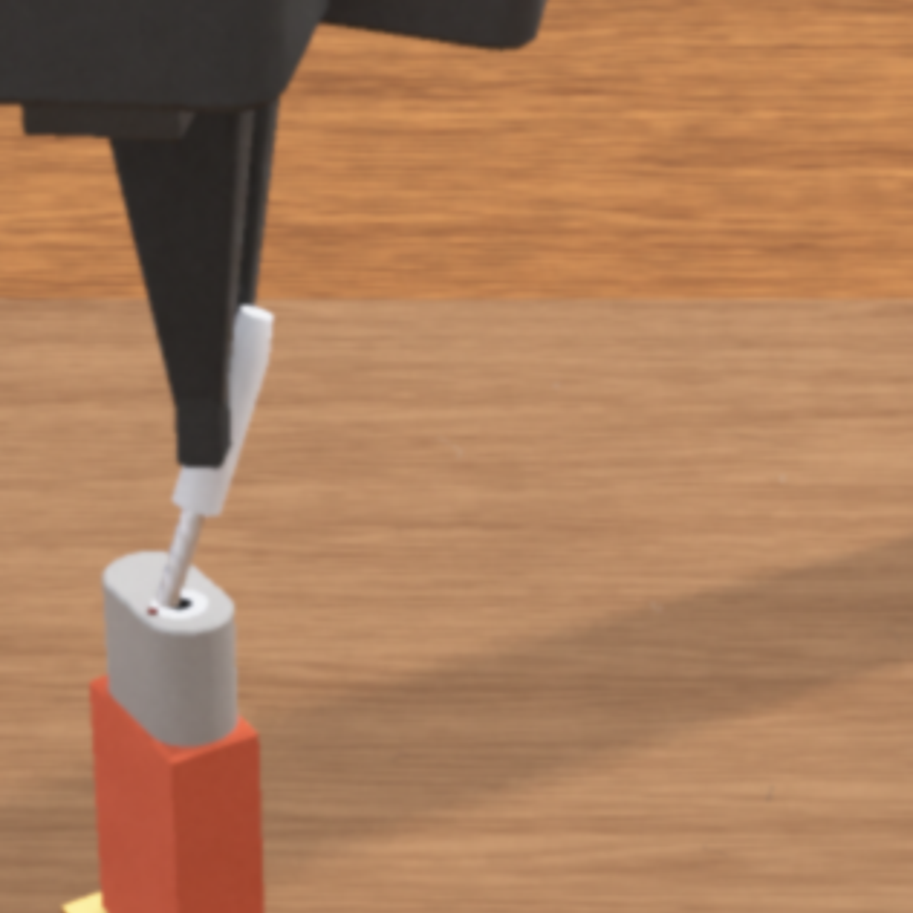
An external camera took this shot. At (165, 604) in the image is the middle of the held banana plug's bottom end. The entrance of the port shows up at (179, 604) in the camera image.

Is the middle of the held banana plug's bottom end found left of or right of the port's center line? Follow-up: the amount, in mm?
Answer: Left, 2 mm

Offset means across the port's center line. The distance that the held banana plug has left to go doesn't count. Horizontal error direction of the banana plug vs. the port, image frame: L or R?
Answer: L

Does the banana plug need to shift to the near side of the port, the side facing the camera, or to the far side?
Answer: far

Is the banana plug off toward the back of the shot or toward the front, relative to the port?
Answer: Toward the front

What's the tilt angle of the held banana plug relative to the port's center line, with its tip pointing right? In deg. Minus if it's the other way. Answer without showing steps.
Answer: -19

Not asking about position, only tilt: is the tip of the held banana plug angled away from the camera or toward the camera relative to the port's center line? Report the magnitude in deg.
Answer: Toward, 9°

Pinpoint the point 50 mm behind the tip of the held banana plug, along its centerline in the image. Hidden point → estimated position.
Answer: (253, 324)

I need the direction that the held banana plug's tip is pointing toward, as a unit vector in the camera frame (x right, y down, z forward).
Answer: [-0.30, 0.94, 0.19]

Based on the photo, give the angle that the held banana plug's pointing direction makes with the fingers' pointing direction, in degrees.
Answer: 22°

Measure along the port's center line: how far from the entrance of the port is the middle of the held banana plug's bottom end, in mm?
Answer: 5 mm

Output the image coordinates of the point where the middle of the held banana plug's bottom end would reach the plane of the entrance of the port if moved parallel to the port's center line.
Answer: (166, 628)

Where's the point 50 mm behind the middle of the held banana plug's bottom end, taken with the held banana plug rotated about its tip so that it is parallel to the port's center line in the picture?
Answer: (153, 330)
